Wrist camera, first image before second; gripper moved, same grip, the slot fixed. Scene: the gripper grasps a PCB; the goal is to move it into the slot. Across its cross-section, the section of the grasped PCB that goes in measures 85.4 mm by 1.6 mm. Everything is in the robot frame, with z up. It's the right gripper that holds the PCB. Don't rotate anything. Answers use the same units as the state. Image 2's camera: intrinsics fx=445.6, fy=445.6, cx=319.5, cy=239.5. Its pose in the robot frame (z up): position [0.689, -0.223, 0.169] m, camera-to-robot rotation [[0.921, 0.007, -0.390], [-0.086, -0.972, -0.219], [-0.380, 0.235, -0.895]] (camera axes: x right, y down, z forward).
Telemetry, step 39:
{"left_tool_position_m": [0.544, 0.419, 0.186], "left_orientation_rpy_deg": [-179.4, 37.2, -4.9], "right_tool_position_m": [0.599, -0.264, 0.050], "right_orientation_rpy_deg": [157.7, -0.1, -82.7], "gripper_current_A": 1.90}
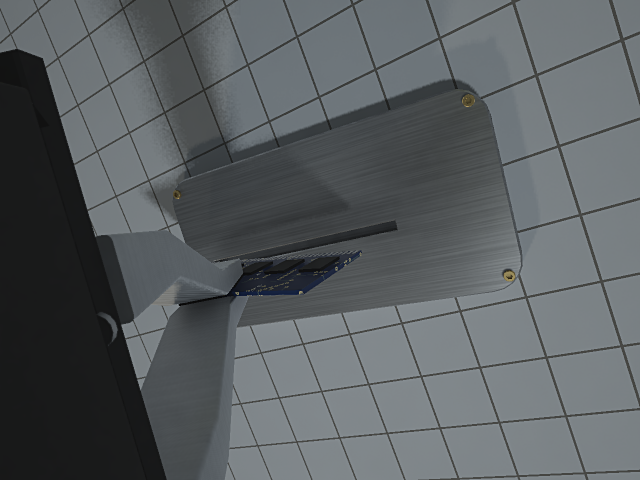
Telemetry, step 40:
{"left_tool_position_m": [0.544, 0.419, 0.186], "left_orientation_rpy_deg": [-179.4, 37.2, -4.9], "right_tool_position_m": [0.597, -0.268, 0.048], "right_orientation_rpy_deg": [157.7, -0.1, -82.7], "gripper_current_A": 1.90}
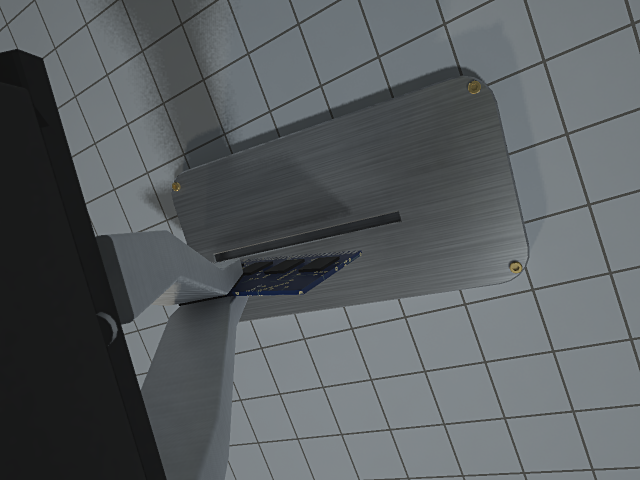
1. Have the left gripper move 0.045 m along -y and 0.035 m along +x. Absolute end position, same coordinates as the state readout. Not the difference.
[0.579, 0.374, 0.186]

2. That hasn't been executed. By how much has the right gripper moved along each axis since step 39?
[-0.002, -0.004, -0.002]

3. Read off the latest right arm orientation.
[157.7, -0.1, -82.7]
